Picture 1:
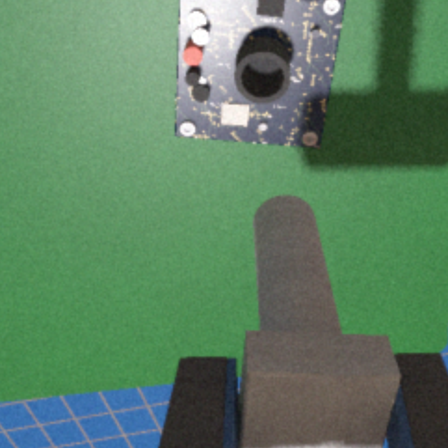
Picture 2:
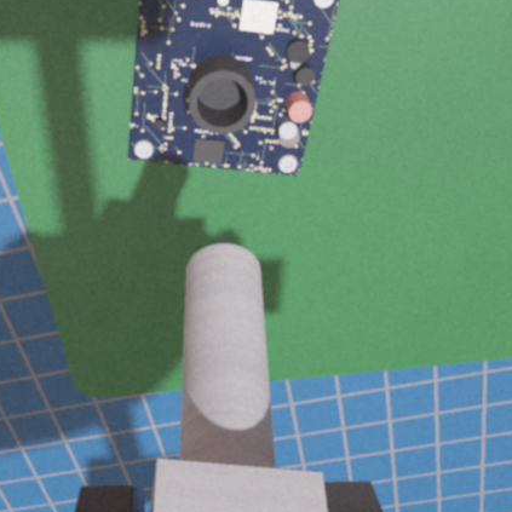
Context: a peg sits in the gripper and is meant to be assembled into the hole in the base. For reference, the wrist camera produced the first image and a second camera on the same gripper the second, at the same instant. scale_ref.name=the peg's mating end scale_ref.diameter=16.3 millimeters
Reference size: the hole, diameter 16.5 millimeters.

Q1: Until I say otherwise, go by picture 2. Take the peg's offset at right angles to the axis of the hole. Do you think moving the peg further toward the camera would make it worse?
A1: No
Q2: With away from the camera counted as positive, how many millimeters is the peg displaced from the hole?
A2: 1 mm
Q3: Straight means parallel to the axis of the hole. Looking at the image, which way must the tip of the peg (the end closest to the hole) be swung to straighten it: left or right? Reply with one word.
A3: left
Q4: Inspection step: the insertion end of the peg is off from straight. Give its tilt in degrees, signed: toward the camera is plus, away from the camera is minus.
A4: 6°
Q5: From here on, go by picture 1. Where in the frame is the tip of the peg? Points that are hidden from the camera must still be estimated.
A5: (283, 218)
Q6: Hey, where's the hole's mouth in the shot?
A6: (262, 78)
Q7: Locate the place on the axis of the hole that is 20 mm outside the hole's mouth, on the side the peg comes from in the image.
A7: (263, 102)
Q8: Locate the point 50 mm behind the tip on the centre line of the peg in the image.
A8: (303, 352)
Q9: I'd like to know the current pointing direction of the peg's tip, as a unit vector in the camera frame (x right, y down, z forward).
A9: [-0.07, -0.44, 0.89]
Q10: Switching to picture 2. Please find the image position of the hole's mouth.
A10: (222, 103)
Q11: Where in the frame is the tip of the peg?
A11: (223, 266)
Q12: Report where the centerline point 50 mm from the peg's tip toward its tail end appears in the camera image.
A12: (227, 461)
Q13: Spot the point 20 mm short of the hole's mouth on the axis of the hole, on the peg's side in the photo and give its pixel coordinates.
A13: (226, 129)
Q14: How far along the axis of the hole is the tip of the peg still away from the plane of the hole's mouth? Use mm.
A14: 90 mm
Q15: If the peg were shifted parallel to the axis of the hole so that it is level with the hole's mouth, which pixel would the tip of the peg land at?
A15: (208, 107)
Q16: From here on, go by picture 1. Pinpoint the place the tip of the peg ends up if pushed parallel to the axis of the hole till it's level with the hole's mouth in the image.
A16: (274, 74)
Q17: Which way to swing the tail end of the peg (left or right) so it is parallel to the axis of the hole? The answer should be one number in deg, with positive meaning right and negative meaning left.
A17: -2
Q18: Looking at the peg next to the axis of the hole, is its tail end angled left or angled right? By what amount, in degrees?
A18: Right, 2°
